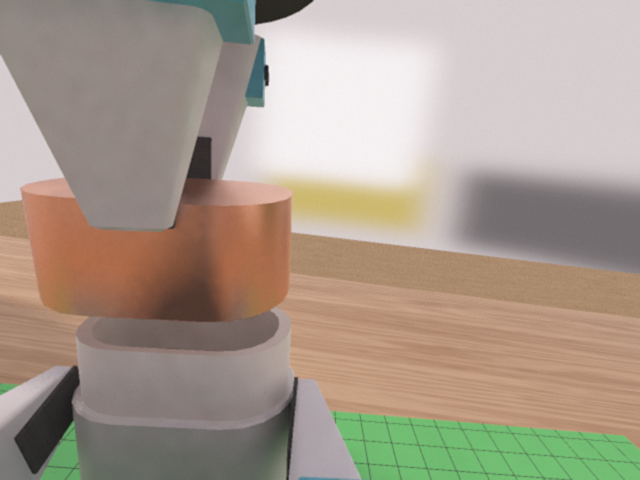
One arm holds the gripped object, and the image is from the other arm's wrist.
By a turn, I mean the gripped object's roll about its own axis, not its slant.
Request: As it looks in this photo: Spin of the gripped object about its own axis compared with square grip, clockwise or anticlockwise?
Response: Clockwise
